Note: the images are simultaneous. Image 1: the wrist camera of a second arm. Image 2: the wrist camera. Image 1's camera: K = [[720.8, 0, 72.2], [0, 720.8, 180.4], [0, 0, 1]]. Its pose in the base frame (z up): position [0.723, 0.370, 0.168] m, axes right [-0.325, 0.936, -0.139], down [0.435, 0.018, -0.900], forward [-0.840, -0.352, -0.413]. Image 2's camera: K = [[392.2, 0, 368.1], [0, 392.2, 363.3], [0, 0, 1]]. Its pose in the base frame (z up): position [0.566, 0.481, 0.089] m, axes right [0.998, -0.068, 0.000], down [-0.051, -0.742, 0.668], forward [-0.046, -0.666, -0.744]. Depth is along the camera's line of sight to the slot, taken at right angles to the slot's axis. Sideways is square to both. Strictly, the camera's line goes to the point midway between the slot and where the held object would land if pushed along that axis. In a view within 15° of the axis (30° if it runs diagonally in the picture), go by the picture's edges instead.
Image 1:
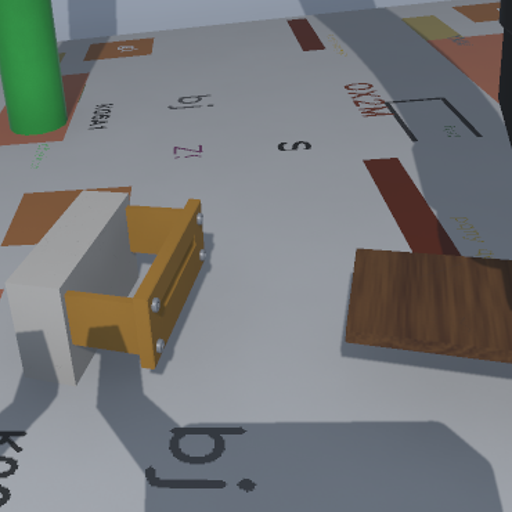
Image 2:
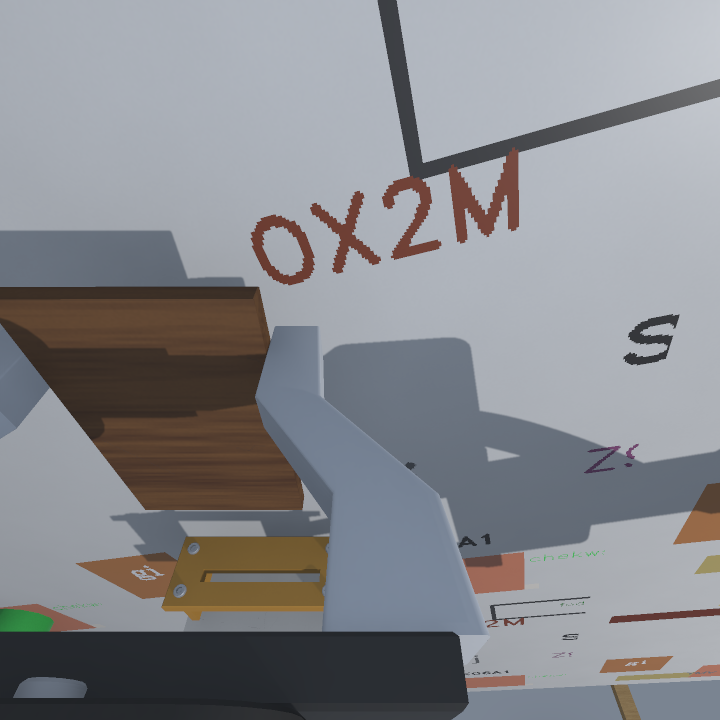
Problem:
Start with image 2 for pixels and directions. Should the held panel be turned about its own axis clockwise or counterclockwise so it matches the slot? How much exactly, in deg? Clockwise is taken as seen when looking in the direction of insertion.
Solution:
0.0 degrees
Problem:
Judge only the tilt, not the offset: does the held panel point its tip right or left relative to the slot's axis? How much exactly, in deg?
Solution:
right, 0.2 degrees
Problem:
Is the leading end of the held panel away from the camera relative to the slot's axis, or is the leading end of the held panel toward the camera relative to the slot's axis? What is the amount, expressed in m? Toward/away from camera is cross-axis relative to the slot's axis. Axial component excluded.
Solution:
away, 0.0002 m
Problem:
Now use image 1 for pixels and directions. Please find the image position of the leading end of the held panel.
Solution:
(351, 291)
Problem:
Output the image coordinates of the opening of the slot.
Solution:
(178, 273)
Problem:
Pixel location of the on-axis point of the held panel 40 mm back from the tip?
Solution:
(494, 305)
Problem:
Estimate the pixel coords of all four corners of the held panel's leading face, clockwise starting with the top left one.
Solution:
(356, 248), (356, 259), (345, 342), (345, 330)
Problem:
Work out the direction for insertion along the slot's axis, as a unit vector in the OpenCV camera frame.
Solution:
[-0.91, -0.05, 0.41]
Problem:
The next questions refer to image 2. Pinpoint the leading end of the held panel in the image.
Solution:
(226, 503)
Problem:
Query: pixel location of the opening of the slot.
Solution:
(260, 575)
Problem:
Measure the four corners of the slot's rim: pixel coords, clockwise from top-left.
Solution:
(203, 569), (320, 569), (319, 582), (199, 582)
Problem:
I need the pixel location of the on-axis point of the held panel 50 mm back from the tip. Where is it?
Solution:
(170, 388)
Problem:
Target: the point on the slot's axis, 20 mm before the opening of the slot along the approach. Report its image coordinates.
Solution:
(250, 554)
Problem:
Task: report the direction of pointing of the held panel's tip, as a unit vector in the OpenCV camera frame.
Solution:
[0.00, 0.74, 0.67]
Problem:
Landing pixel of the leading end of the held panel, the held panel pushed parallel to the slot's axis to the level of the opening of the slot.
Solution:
(260, 575)
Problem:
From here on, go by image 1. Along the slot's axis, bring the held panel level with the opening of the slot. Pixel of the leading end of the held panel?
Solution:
(178, 273)
